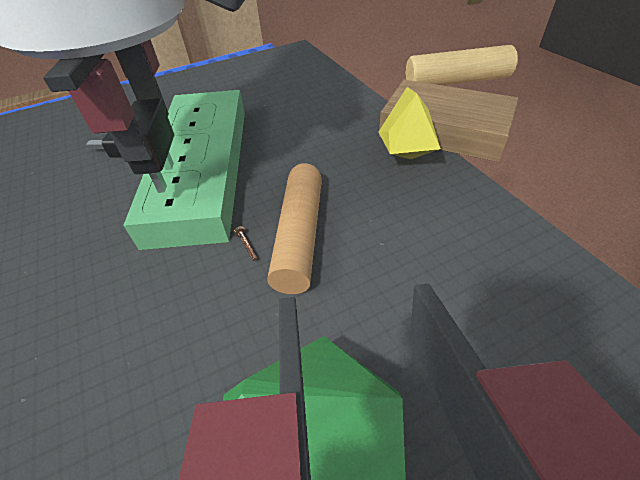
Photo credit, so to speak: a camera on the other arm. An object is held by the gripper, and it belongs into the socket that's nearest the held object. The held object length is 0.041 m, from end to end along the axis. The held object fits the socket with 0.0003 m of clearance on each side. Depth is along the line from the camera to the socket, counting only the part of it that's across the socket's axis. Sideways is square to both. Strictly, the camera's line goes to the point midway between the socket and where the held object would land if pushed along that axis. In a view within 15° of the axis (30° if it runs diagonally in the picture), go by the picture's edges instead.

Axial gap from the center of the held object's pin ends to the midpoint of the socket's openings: 10.2 mm
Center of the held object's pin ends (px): [166, 178]
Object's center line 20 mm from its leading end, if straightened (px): [154, 150]
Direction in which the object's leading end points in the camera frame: [0.05, 0.67, 0.74]
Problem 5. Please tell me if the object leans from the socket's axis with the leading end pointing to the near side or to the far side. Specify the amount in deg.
0 degrees
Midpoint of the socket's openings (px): [172, 190]
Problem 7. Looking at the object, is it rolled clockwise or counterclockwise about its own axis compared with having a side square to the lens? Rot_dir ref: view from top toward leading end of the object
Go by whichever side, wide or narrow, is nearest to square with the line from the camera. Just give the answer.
Clockwise
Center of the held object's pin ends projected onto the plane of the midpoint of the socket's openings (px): [172, 190]
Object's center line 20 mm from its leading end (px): [154, 150]
